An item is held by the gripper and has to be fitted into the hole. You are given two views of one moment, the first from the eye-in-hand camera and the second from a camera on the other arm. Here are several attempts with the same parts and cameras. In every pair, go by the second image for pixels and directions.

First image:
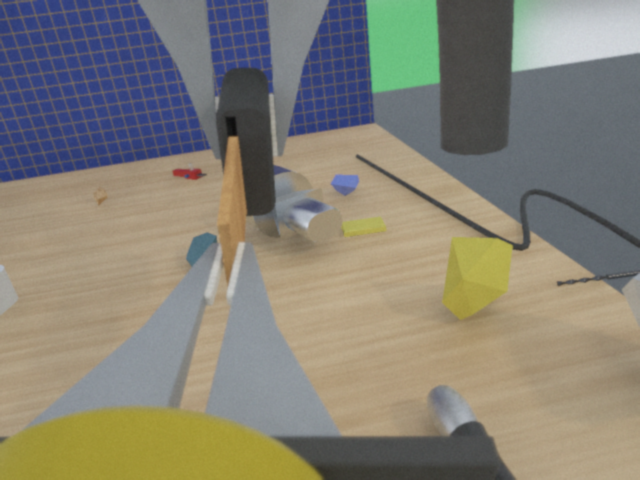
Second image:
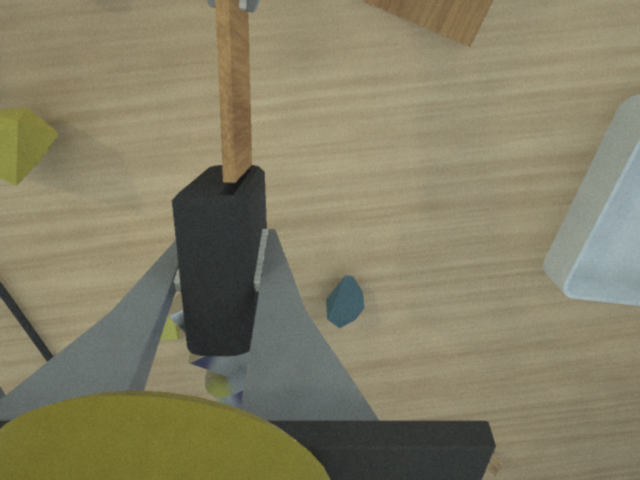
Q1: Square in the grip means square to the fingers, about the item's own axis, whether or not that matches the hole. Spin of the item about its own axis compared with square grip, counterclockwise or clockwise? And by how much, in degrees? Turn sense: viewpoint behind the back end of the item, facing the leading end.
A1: 0°
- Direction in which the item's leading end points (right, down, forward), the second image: [-0.02, 0.95, 0.30]
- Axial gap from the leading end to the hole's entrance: 1 mm

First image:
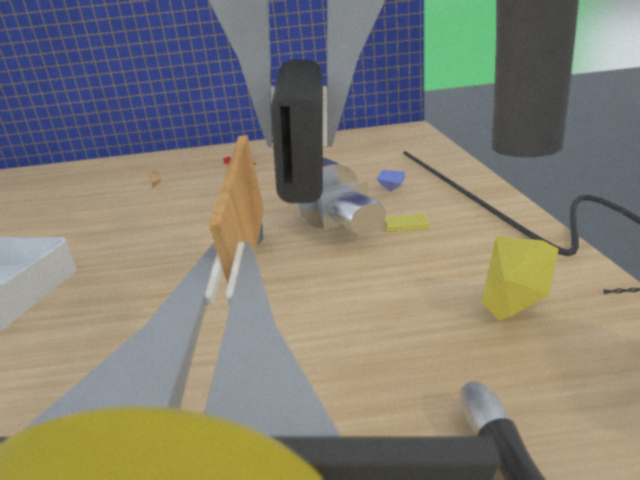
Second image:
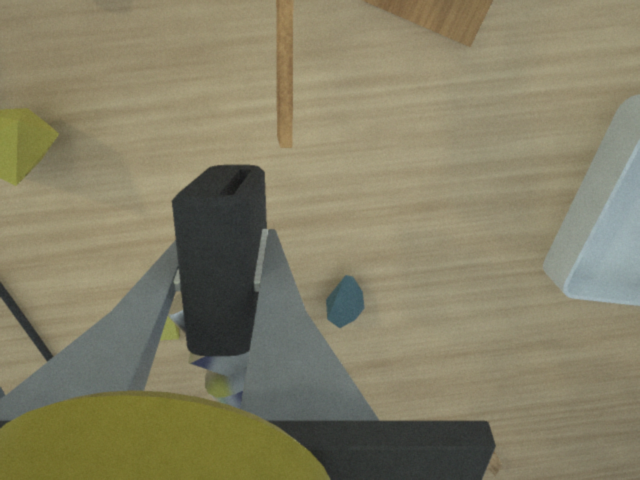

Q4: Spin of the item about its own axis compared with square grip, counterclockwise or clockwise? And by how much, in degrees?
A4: 6° counterclockwise
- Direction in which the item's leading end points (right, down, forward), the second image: [-0.02, 0.96, 0.29]
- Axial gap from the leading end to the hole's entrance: 11 mm

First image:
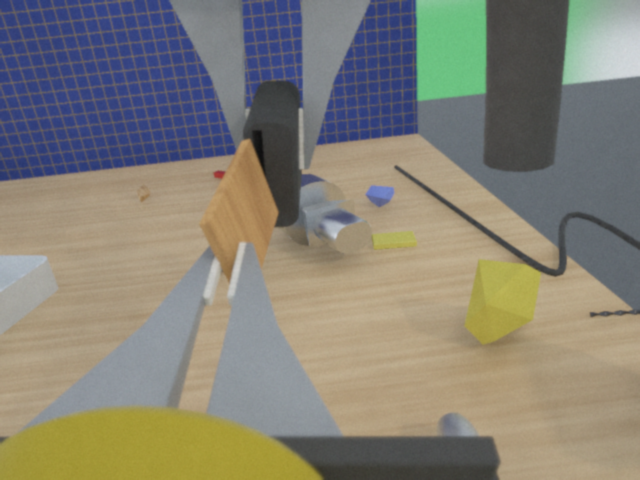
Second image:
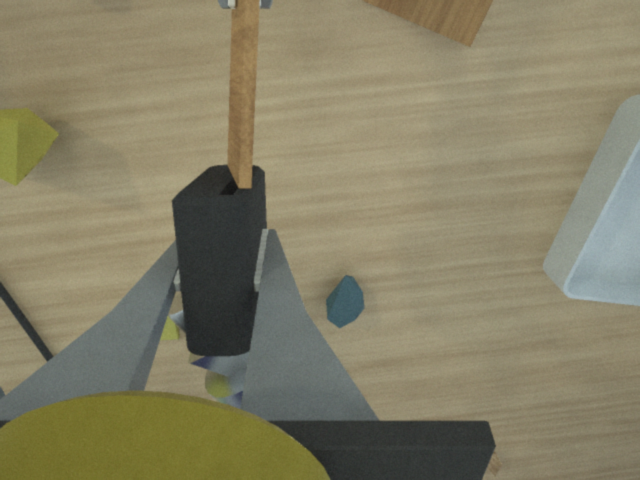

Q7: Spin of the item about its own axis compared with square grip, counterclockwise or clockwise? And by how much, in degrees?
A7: 15° counterclockwise
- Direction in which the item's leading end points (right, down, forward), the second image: [-0.09, 0.95, 0.31]
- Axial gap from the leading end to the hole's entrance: 1 mm

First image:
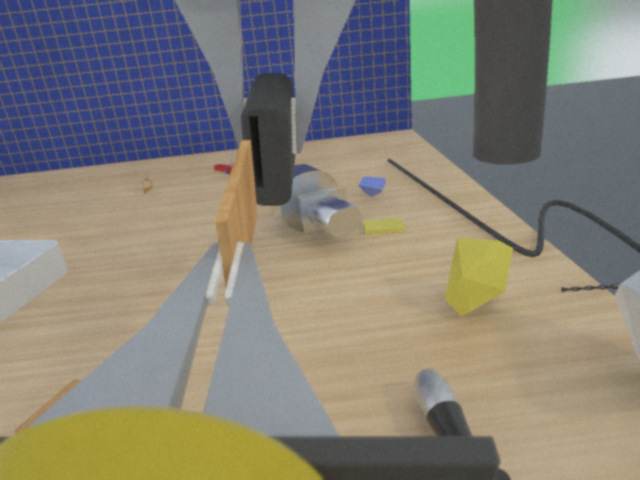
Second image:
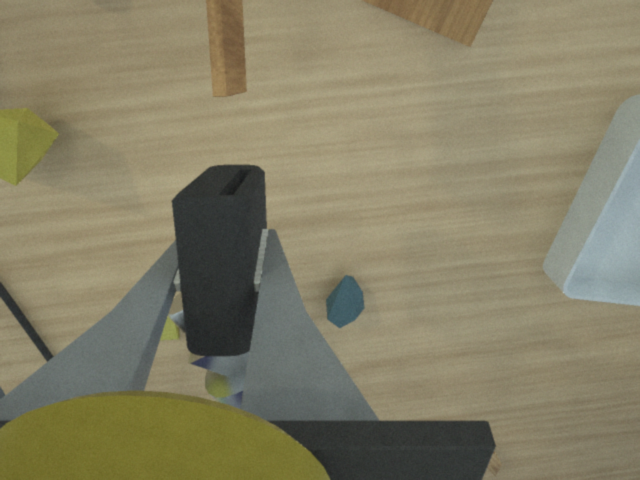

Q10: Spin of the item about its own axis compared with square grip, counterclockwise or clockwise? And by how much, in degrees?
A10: 0°
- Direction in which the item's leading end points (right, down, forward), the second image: [0.00, 0.94, 0.33]
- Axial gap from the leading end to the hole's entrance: 25 mm

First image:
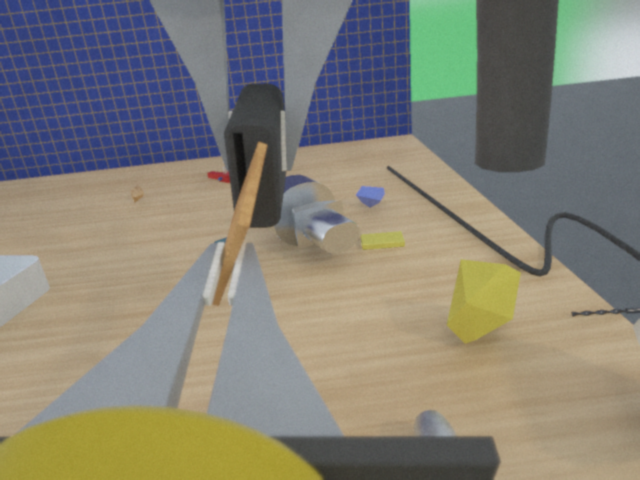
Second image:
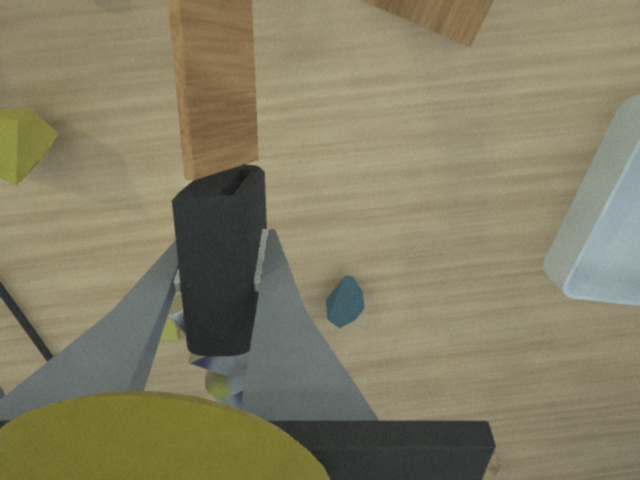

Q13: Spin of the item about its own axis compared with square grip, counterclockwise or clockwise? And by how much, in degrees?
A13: 22° clockwise
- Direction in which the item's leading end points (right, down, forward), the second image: [0.00, 0.94, 0.33]
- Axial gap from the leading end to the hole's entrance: 3 mm
